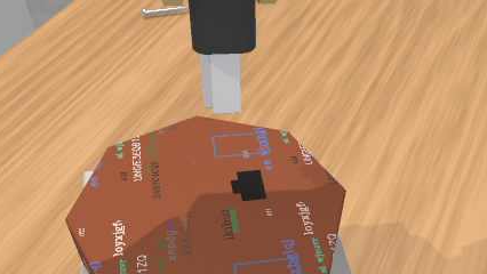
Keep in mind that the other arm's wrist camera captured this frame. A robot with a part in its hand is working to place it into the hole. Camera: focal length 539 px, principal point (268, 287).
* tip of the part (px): (225, 102)
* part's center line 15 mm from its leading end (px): (222, 40)
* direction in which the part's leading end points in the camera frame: [-0.01, 0.70, 0.71]
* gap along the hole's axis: 29 mm
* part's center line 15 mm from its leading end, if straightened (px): (223, 45)
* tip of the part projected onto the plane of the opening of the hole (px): (229, 186)

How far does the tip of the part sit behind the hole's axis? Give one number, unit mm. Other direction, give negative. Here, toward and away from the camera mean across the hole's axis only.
-1

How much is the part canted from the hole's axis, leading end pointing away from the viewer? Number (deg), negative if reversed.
-10

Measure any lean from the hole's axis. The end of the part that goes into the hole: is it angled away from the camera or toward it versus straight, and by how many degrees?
Toward the camera, 10°

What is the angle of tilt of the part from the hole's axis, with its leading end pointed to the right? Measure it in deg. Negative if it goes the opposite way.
1

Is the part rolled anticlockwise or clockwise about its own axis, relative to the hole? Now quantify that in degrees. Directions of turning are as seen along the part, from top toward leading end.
clockwise, 3 degrees

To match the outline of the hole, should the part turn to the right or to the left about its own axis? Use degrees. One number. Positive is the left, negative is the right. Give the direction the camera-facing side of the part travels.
-3
